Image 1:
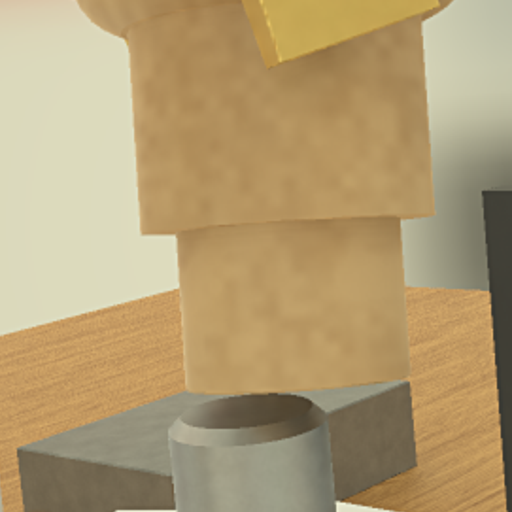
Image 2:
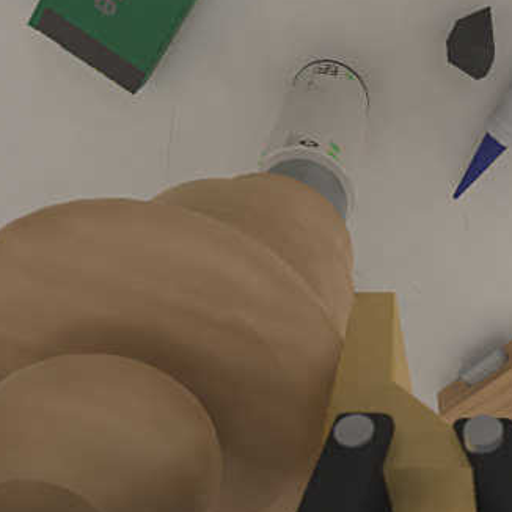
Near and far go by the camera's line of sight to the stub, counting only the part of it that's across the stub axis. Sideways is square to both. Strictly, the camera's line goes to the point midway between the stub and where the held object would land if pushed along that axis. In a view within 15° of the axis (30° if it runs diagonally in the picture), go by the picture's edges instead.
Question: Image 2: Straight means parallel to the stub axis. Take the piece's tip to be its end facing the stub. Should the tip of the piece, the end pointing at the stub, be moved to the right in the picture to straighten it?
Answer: No

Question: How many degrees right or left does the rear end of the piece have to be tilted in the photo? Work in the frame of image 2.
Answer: 9° right.

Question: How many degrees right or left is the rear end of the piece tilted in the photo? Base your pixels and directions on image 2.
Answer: 9° left.

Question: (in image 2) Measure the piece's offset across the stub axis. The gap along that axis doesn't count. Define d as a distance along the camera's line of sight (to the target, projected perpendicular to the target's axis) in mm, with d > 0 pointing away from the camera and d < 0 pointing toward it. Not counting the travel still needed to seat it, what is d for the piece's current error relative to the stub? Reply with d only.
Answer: -7

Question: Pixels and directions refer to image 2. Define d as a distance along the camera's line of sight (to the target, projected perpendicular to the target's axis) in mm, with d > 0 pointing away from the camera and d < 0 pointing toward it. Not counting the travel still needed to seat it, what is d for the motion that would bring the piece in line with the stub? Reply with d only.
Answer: 7

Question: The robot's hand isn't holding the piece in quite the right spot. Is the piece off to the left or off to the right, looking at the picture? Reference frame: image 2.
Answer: It's off to the left.

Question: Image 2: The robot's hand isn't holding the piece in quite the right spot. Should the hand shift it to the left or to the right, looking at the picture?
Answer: It should shift it to the right.
